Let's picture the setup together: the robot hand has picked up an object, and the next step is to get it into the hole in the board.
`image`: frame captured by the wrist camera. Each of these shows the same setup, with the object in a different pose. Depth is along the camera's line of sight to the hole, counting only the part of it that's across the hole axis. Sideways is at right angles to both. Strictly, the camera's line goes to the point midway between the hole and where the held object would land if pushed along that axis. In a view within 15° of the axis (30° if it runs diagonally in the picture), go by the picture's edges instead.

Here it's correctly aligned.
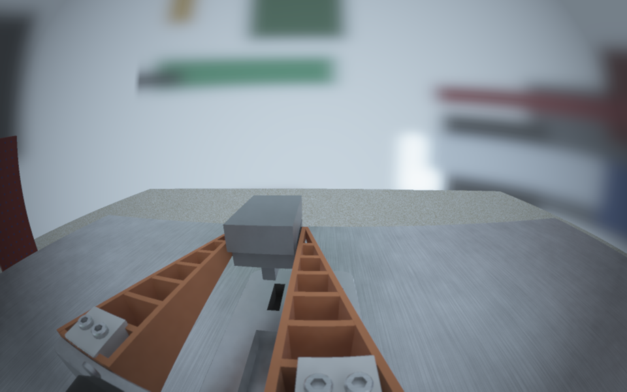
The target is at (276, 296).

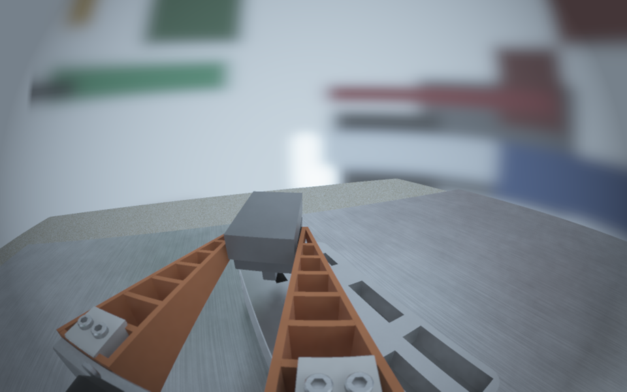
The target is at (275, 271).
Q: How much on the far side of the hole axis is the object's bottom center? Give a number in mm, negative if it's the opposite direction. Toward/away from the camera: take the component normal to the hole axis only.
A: -14

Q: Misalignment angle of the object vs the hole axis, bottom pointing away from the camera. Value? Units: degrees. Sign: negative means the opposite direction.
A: 9

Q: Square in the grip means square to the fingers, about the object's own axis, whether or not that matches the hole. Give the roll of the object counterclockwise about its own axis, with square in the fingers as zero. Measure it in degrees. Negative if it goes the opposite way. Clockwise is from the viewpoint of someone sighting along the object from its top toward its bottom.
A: 0

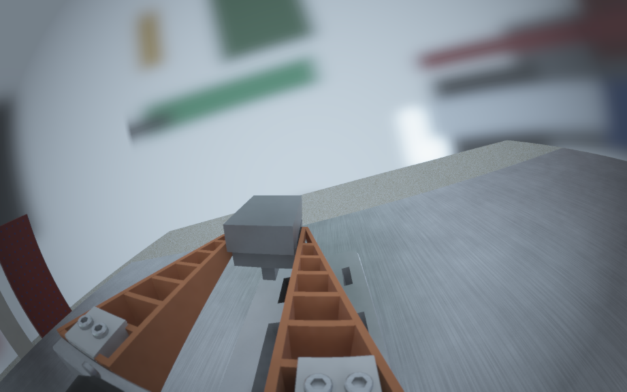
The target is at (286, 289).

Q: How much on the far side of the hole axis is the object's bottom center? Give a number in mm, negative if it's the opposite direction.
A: -6

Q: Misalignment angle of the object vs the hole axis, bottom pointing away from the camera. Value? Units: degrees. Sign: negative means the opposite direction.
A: 6

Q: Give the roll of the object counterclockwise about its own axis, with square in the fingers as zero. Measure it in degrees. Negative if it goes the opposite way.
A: 0

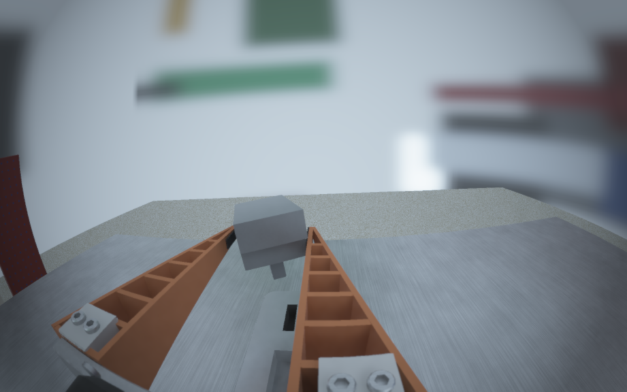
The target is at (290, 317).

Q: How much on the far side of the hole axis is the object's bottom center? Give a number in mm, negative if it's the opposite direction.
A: -4

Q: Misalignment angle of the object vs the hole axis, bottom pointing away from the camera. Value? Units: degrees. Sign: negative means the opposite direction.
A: -4

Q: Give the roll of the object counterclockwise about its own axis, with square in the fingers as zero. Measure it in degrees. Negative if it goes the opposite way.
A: 20

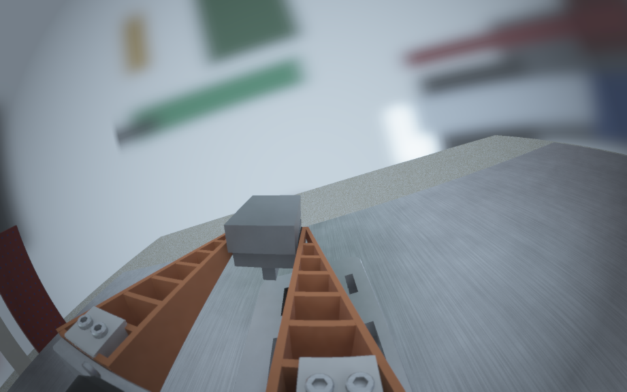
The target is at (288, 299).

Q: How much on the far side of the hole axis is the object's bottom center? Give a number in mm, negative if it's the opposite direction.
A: 4

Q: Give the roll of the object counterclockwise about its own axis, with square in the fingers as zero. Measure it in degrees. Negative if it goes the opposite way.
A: 2

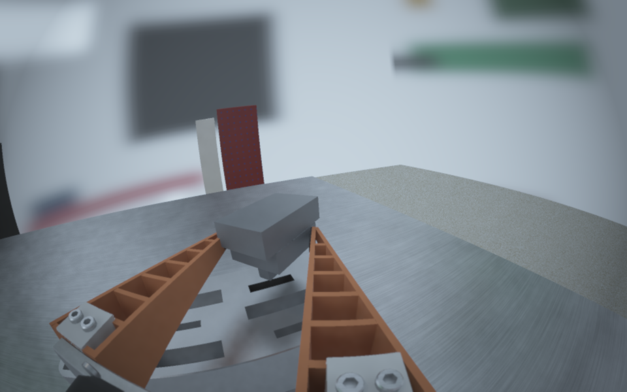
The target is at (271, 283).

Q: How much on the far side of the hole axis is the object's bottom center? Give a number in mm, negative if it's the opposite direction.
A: 2

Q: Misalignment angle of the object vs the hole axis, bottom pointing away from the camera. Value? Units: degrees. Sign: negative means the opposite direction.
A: 0

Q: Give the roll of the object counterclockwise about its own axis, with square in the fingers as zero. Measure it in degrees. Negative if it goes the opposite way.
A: -26

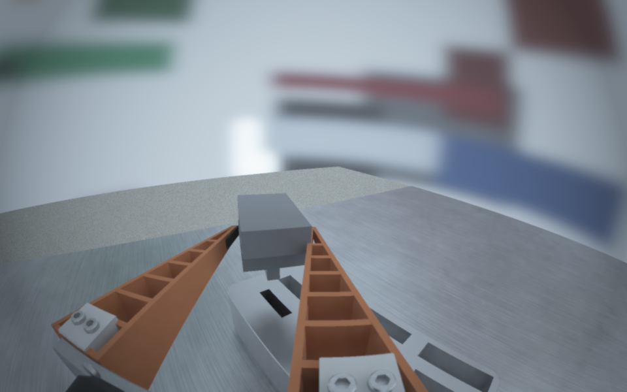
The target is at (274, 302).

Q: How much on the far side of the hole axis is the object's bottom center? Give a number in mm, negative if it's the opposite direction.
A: 5

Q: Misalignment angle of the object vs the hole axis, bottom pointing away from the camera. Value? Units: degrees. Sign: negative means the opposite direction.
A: 0

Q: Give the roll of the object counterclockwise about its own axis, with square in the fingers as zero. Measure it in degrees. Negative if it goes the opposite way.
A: 21

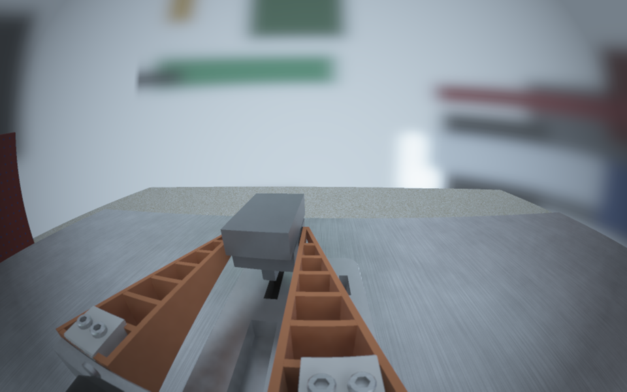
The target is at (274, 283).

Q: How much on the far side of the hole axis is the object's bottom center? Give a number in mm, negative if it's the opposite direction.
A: 9

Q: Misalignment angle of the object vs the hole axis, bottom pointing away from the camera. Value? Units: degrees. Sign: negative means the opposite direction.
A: 4

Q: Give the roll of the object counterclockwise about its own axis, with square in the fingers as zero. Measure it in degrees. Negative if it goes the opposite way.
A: -4
